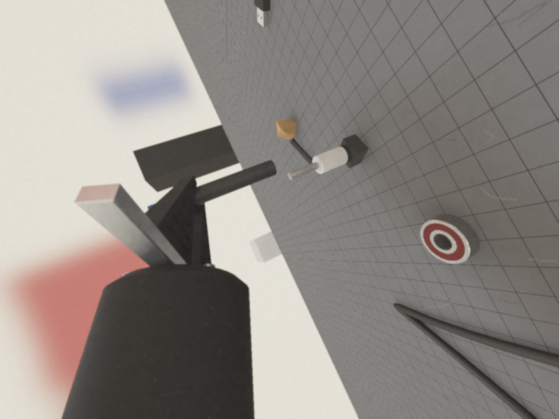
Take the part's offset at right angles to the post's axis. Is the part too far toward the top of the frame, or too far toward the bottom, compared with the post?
Too far toward the top
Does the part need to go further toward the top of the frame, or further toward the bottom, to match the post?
Further toward the bottom
